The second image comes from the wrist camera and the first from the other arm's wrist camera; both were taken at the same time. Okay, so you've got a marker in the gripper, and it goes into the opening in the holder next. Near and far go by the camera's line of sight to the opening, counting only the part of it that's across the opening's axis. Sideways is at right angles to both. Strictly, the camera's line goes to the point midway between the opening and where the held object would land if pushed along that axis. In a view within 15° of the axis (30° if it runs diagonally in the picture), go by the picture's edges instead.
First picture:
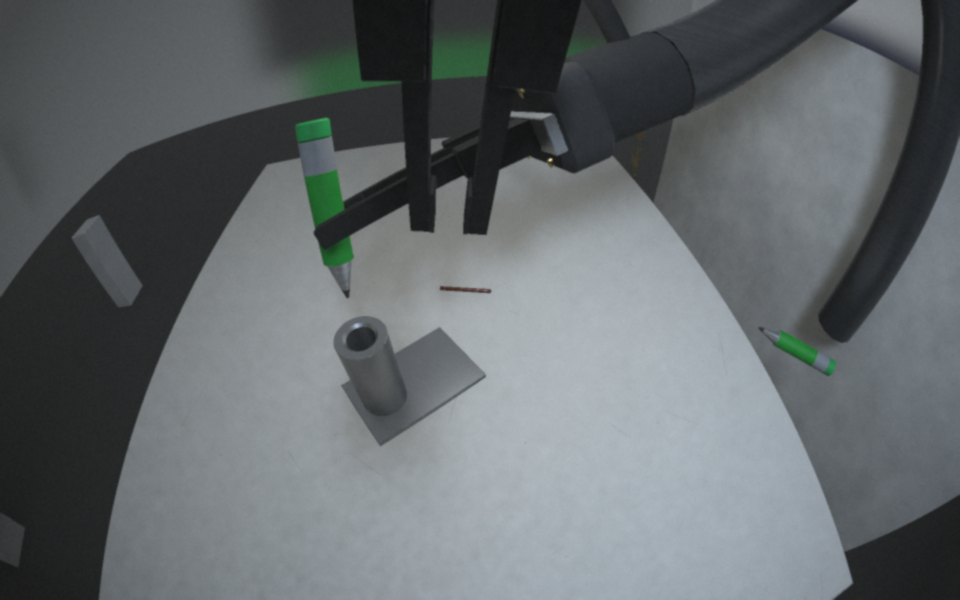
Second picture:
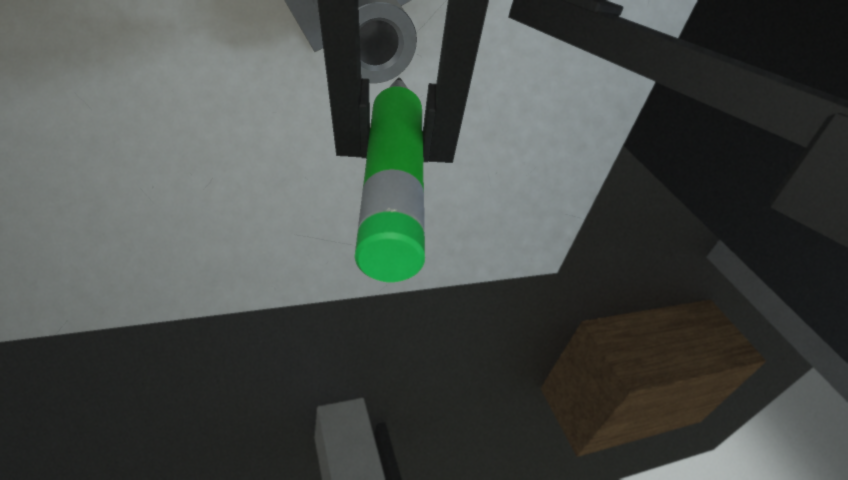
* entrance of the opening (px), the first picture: (360, 336)
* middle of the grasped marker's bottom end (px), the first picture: (347, 297)
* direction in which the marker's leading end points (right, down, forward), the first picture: [0.08, 0.88, 0.47]
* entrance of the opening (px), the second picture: (377, 45)
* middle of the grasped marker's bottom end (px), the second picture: (399, 79)
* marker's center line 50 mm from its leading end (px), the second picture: (395, 153)
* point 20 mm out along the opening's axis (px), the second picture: (390, 66)
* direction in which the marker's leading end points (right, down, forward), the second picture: [-0.02, -0.69, 0.73]
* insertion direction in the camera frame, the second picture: [-0.32, -0.68, 0.66]
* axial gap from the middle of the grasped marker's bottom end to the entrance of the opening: 33.6 mm
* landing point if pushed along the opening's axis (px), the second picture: (376, 42)
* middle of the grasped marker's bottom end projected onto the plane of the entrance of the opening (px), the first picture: (362, 335)
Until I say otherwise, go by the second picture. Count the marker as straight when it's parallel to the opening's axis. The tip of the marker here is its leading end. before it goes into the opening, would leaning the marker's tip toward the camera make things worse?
no
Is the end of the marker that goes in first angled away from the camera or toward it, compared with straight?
away
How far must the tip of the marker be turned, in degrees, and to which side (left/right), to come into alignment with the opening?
15 degrees, left
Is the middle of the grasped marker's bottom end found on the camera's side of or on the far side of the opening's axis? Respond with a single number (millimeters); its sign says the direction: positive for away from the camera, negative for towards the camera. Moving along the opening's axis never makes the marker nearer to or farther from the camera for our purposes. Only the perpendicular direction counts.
-1.5
